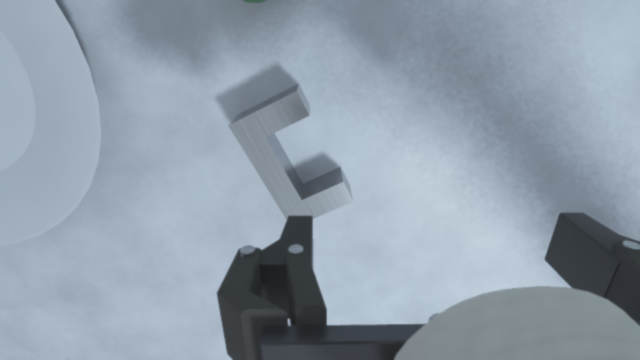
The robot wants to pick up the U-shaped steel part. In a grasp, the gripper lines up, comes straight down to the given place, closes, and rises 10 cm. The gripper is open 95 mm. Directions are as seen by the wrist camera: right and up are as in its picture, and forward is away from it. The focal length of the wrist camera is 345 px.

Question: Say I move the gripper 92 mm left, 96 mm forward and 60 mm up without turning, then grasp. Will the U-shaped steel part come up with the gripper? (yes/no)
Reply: yes
